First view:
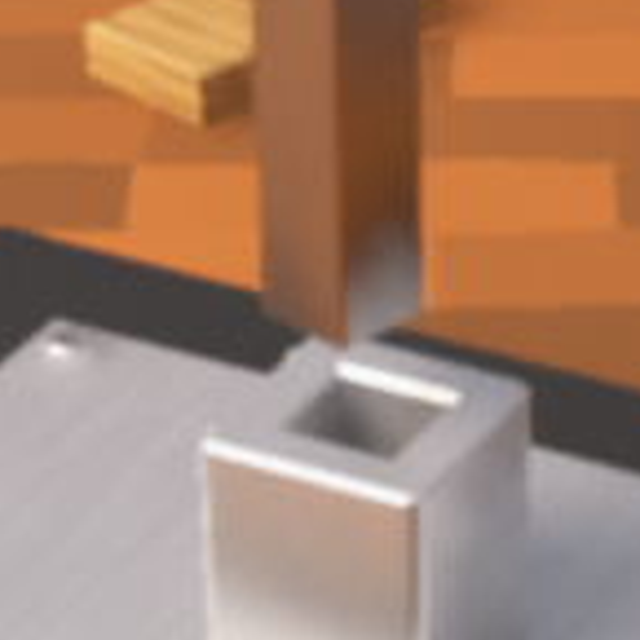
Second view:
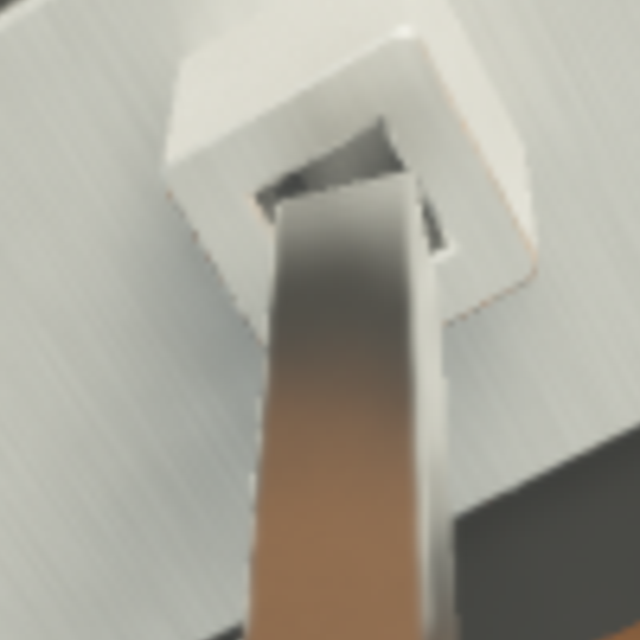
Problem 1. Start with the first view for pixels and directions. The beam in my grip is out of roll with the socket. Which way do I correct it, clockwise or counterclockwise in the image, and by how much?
Counterclockwise, by 16.9°.
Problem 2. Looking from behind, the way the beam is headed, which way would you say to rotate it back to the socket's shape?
Counterclockwise.
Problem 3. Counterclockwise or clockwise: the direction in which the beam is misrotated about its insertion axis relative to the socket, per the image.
clockwise
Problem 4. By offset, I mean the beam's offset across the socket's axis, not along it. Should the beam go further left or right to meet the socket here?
right
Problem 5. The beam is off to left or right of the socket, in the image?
Left
